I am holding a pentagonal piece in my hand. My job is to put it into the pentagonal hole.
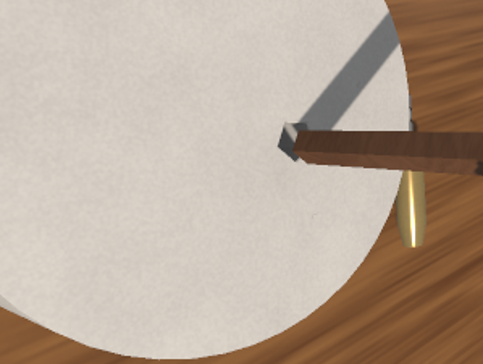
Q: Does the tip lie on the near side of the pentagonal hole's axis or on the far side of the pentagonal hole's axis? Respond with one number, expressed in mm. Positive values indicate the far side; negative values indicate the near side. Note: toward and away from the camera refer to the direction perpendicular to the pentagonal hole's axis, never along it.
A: 0.9
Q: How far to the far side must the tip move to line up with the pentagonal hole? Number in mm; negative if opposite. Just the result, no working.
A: -0.9
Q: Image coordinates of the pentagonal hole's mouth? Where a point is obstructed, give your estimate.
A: (296,140)
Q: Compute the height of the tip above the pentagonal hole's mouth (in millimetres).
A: 2.7 mm
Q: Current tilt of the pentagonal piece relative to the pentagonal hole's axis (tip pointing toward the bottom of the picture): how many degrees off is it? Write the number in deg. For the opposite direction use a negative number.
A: -1
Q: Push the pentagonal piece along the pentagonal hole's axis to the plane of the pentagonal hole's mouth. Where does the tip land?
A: (300,145)
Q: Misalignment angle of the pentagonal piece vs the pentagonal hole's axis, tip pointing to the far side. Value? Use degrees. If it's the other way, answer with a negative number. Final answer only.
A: 2
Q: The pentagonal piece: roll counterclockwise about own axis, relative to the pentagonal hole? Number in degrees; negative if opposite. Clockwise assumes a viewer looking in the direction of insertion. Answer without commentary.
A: 0
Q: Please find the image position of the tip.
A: (307,145)
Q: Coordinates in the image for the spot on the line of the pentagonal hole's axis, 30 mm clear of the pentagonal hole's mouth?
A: (396,139)
